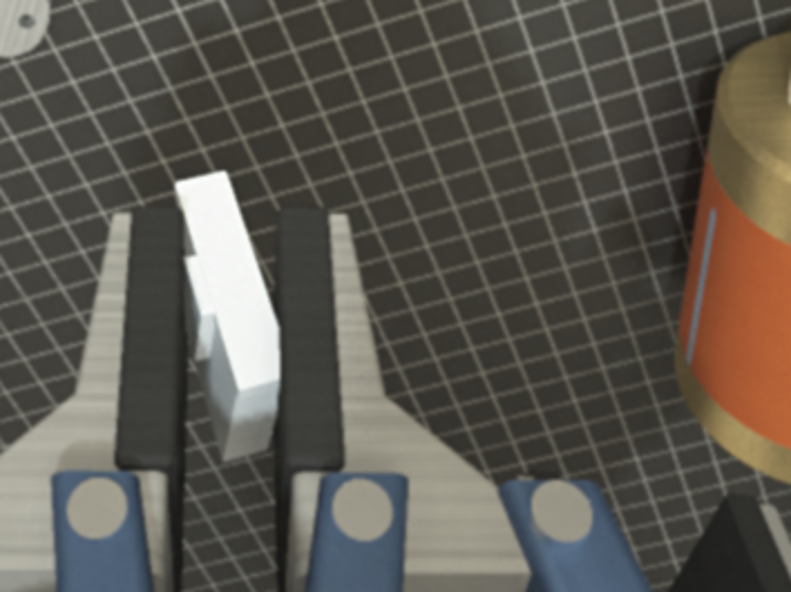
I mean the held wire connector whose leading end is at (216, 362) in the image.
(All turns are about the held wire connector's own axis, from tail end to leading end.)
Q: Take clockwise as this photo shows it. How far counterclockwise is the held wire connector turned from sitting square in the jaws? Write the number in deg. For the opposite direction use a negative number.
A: 17
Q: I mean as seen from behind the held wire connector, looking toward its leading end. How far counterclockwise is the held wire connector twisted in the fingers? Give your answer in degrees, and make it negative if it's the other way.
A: 17
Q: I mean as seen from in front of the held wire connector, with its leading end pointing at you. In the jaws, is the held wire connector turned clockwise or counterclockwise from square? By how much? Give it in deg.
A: Clockwise, 17 degrees
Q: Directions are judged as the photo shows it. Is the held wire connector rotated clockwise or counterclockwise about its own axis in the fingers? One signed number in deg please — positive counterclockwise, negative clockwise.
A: 17
